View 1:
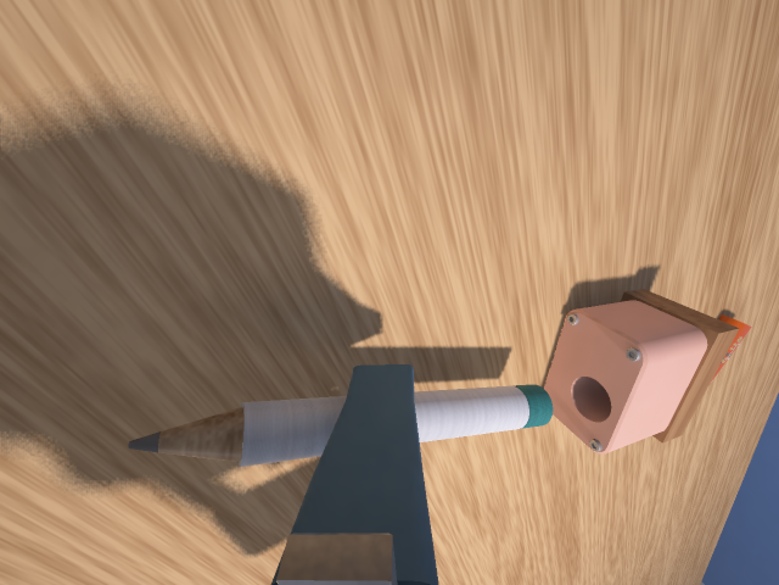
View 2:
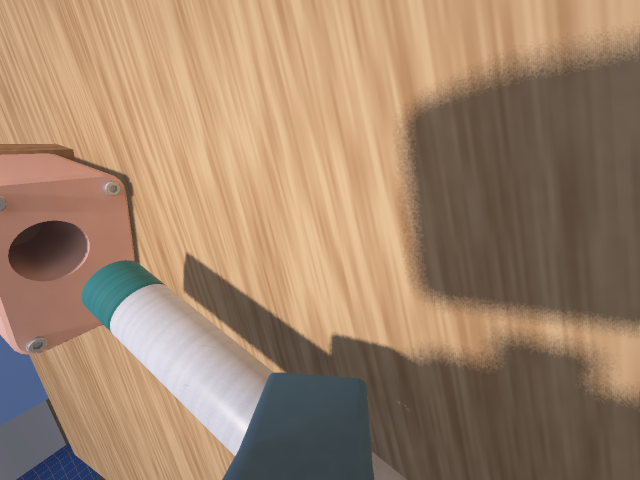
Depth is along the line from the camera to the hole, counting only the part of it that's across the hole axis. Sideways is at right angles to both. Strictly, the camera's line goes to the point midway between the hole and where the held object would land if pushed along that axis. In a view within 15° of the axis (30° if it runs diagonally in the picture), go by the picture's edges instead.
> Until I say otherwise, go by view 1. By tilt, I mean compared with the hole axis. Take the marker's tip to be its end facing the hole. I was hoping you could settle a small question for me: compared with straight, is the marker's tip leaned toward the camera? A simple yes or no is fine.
No
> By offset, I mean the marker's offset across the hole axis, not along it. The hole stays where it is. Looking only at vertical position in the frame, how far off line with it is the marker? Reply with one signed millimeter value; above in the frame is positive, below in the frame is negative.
+4 mm
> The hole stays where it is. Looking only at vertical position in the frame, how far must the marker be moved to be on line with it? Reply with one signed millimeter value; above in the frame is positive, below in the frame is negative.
-4 mm
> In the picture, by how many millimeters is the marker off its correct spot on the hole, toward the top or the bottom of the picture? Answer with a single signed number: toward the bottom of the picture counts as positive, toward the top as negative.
-4 mm
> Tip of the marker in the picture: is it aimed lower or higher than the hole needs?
lower
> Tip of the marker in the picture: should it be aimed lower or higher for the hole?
higher
